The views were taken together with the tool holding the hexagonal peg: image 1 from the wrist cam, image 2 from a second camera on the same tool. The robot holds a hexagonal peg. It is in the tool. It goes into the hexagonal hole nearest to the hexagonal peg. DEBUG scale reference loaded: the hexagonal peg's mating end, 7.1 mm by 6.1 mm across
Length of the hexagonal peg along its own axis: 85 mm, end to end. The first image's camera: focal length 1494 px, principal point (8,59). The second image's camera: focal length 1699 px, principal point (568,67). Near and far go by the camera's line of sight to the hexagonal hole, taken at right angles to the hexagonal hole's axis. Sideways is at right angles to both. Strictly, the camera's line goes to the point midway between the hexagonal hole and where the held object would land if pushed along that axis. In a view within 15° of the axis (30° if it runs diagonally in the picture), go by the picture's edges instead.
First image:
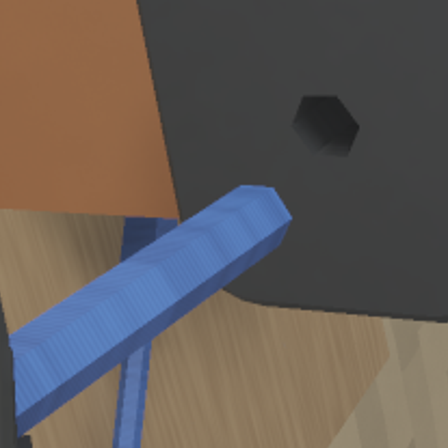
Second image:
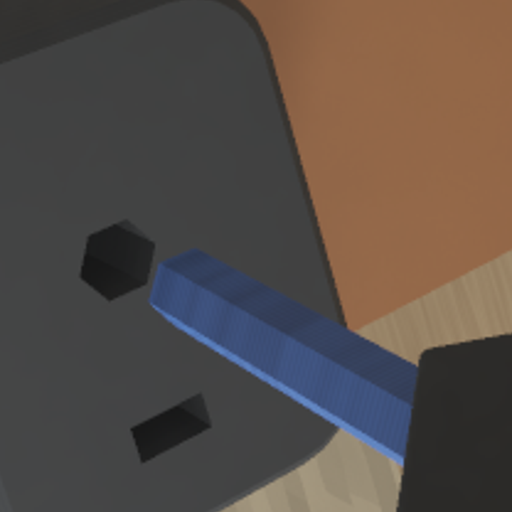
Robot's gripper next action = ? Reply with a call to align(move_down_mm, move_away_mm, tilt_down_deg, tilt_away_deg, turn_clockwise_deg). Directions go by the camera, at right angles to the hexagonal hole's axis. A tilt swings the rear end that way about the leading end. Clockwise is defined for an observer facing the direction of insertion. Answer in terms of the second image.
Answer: align(0.5, 2.6, -2, -4, -2)
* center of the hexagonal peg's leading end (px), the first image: (260,215)
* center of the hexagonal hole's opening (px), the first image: (325,126)
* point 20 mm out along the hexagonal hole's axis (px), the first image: (240,197)
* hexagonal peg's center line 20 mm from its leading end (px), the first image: (154,288)
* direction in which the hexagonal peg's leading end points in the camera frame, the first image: [0.61, -0.25, 0.75]
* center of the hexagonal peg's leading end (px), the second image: (184,286)
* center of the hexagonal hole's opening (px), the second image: (118,260)
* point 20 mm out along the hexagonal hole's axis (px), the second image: (209,305)
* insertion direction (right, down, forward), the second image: [-0.61, -0.11, 0.78]
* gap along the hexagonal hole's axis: 19 mm
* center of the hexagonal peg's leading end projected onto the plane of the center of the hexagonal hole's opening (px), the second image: (99,244)
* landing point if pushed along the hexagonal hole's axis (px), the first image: (339,146)
